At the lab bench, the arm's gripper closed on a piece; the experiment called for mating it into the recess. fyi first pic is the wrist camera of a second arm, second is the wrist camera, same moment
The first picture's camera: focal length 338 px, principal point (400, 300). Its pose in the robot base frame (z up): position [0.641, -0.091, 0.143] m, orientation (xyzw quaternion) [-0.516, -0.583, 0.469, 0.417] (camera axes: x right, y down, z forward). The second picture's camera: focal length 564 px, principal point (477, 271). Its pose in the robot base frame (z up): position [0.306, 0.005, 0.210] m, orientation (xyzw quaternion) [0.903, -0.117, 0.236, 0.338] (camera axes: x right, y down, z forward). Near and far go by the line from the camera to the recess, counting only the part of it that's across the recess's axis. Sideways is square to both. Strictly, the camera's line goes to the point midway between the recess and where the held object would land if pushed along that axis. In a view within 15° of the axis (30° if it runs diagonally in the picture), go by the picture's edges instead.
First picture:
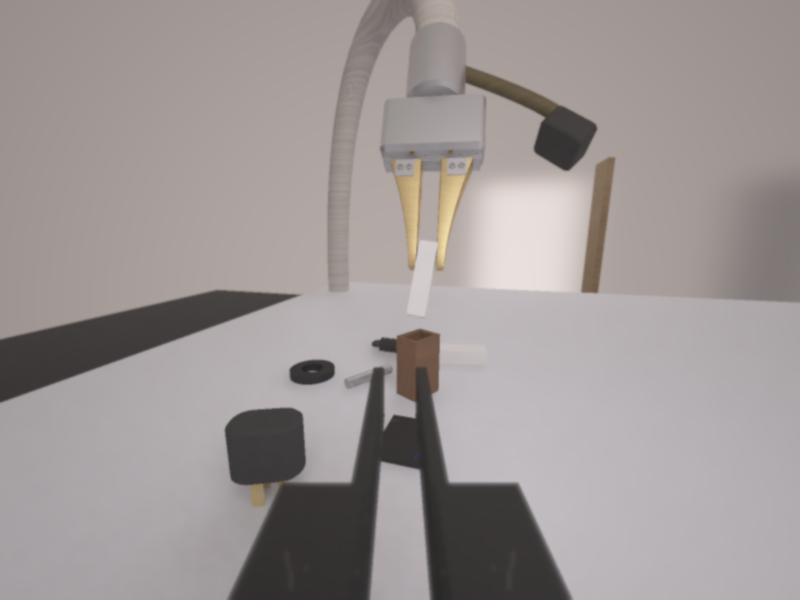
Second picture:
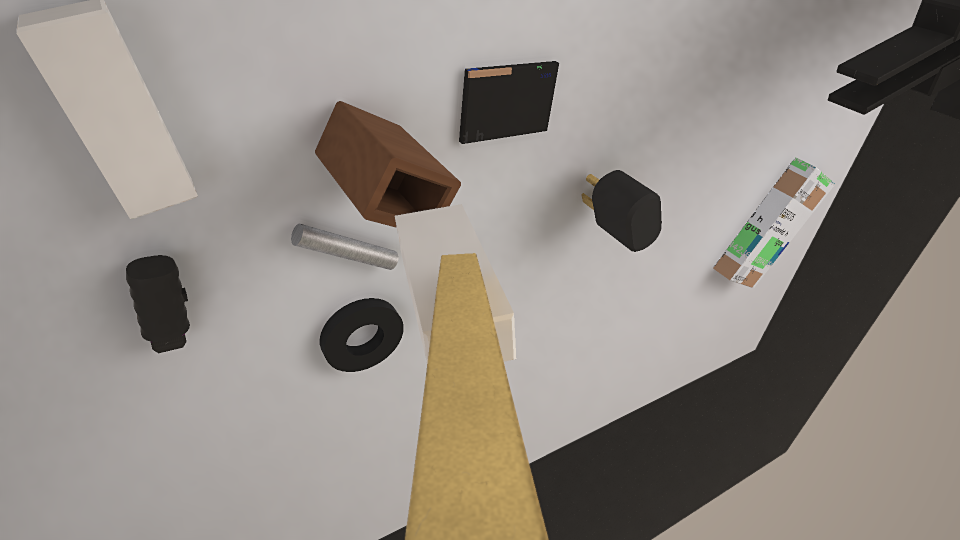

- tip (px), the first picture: (416, 316)
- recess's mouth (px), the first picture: (418, 335)
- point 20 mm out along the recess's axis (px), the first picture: (418, 312)
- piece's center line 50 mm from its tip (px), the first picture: (426, 259)
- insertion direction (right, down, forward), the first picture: [0.00, 0.98, 0.21]
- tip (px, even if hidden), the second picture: (430, 228)
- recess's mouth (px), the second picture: (413, 199)
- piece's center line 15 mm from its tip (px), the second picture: (438, 250)
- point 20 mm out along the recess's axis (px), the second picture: (440, 228)
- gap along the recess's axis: 1.58 cm
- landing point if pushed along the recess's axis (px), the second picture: (410, 206)
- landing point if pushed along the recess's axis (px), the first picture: (416, 334)
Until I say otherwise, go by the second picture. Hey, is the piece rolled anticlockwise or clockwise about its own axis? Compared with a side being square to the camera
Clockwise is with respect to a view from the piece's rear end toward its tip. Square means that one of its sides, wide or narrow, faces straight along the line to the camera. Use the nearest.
clockwise
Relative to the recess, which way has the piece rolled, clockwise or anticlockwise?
anticlockwise
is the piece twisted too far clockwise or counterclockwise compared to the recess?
counterclockwise
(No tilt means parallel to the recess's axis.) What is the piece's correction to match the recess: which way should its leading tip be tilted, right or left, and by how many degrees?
Left, 11 degrees
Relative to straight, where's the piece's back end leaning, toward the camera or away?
It's leaning toward the camera.
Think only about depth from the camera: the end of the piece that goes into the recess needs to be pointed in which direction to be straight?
Toward the camera
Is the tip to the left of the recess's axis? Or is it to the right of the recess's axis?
left
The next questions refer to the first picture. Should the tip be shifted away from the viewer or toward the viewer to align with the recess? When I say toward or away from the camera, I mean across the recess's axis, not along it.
toward
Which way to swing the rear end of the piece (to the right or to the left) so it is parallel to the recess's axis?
left
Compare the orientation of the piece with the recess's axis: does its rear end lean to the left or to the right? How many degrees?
right, 9 deg
